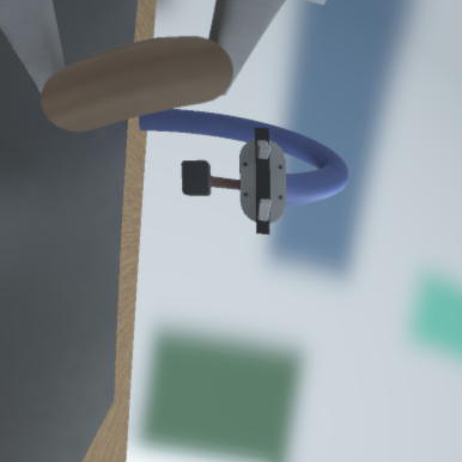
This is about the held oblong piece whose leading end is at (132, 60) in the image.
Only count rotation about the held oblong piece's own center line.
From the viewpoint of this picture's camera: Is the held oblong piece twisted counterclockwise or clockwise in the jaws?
counterclockwise

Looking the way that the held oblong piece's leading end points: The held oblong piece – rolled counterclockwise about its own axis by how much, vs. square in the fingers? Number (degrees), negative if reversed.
17

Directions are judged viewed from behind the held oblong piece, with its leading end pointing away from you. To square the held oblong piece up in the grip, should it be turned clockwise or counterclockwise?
clockwise

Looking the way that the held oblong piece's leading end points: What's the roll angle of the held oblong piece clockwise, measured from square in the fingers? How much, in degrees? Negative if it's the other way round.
-17
